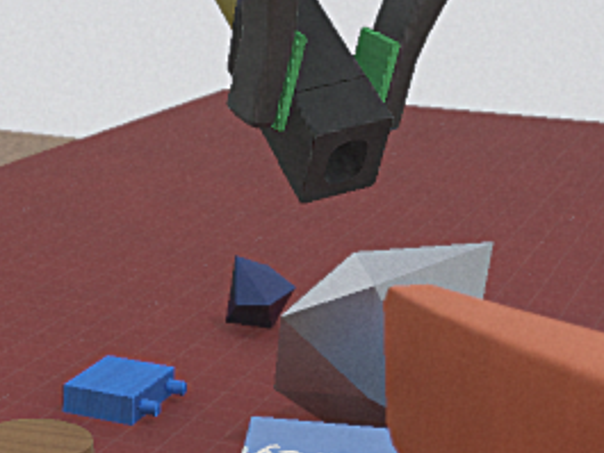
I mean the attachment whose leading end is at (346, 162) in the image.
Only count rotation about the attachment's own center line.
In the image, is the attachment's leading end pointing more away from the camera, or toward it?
toward
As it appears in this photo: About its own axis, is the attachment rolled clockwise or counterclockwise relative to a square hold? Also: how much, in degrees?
counterclockwise, 19.4°
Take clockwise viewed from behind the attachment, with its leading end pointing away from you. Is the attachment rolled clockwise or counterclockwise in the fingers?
clockwise
